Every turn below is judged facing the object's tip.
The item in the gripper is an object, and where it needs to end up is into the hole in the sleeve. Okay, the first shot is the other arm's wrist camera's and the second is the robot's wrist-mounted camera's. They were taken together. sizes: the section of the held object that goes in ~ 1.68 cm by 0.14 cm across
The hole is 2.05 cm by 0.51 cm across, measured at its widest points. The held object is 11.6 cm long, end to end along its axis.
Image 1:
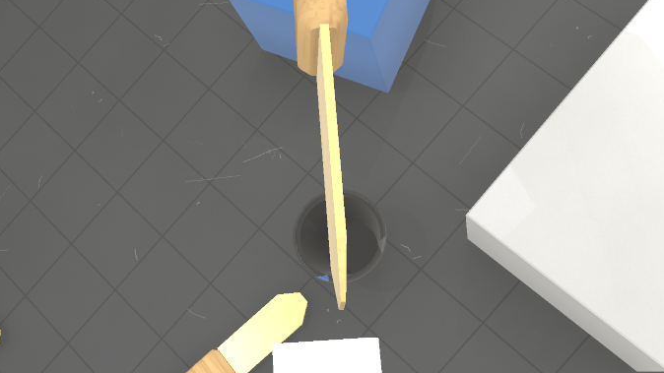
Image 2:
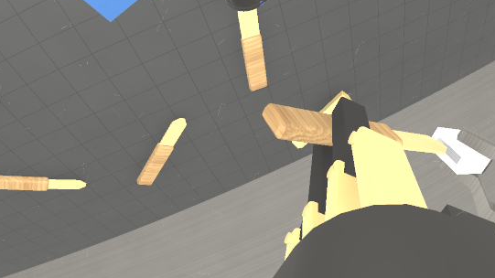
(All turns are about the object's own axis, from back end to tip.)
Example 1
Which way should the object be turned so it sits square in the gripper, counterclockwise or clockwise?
counterclockwise
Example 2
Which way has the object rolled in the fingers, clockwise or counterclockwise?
clockwise
